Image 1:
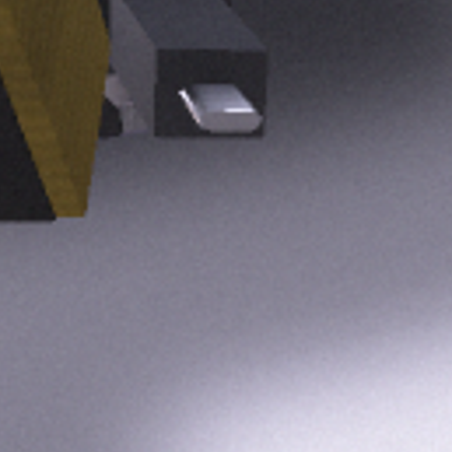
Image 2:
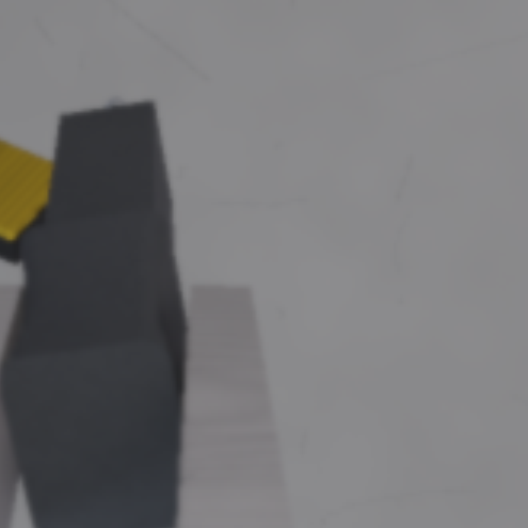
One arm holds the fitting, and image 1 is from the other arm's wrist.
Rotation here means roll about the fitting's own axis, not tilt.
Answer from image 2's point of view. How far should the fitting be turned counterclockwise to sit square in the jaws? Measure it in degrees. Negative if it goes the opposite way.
-8.8
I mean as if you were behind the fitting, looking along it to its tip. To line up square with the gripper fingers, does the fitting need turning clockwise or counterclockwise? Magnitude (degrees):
Clockwise, 8.8°
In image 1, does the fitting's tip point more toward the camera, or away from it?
Toward
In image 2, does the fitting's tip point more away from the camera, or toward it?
Away
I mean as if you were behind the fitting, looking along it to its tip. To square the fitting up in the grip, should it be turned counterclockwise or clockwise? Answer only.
Clockwise
